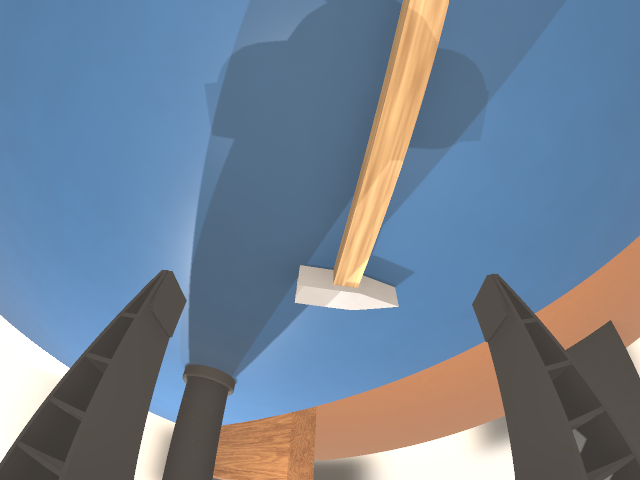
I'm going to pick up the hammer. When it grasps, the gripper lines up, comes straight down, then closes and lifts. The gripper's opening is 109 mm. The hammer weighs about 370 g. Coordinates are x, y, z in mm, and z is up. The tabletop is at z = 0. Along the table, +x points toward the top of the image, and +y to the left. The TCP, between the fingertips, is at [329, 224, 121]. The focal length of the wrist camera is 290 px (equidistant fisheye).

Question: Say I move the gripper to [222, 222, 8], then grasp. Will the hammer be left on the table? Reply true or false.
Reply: false

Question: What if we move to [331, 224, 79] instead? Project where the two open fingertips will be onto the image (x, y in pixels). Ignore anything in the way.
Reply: [212, 217] and [446, 220]

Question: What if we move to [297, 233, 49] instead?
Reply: [226, 235] and [404, 236]

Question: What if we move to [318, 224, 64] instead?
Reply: [227, 220] and [433, 222]

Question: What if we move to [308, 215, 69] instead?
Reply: [242, 242] and [445, 244]
